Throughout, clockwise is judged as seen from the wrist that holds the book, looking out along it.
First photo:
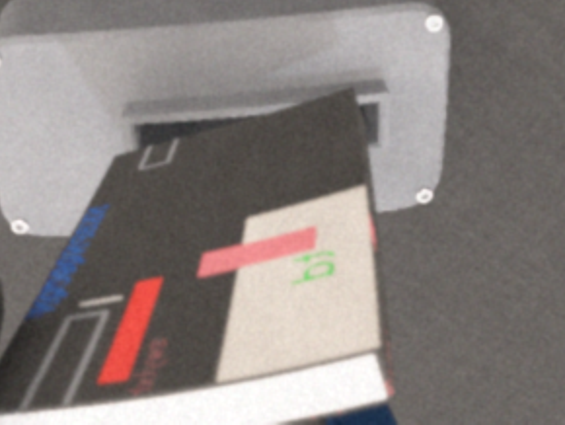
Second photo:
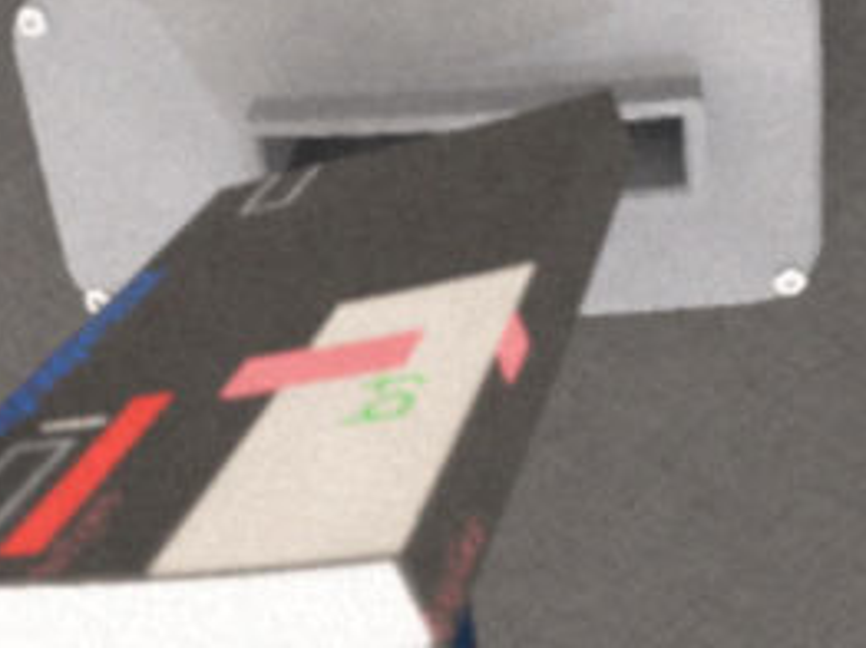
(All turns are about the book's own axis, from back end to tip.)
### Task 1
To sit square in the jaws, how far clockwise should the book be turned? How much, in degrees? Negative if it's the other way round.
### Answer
+23

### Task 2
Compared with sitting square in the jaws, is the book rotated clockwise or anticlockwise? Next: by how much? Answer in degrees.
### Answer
anticlockwise, 23 deg
